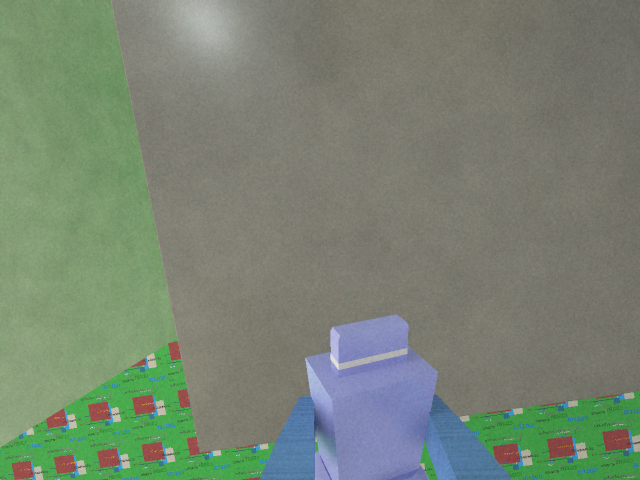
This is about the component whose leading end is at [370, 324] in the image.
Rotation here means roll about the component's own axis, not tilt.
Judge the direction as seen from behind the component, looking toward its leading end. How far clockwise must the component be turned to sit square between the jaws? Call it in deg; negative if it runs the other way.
-20
